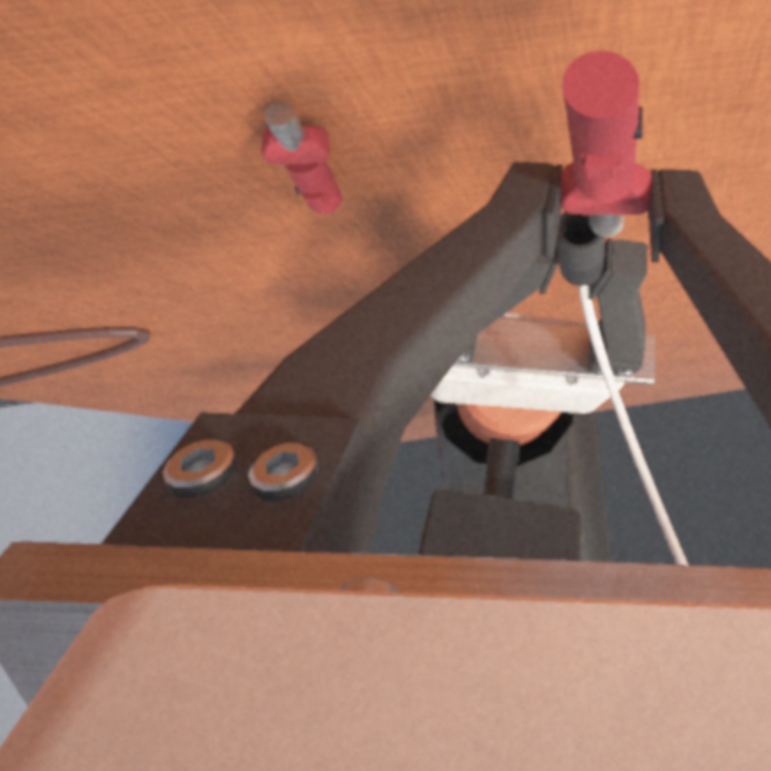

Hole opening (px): (580, 227)
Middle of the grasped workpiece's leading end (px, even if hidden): (607, 221)
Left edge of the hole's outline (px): (560, 227)
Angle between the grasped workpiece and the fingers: 49°
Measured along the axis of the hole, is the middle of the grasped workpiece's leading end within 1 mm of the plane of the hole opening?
Yes
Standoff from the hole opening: 1 mm
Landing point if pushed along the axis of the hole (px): (606, 223)
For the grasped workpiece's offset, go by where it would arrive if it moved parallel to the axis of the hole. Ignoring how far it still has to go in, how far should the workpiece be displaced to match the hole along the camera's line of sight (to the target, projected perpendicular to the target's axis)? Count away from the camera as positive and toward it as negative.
-1 mm
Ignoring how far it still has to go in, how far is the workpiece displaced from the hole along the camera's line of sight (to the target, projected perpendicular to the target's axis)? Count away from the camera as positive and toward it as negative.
+1 mm
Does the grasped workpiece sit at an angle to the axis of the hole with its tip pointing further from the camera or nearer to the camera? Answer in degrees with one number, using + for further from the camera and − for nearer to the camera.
5
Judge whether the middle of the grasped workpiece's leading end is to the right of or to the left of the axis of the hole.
Right
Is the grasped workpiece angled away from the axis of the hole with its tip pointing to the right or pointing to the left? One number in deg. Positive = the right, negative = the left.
2
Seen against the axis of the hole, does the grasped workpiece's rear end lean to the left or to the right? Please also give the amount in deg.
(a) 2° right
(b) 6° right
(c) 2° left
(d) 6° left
c
